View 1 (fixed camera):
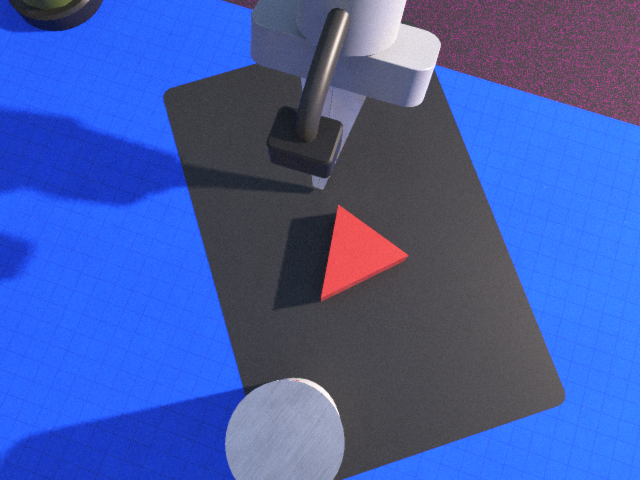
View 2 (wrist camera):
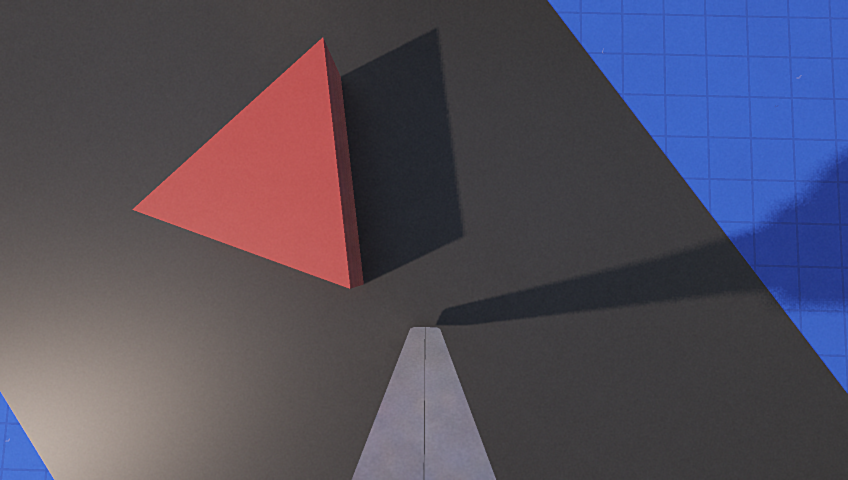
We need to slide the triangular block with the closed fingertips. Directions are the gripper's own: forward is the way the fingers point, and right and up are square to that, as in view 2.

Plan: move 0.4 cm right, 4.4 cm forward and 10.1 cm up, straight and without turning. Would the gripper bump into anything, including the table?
No.
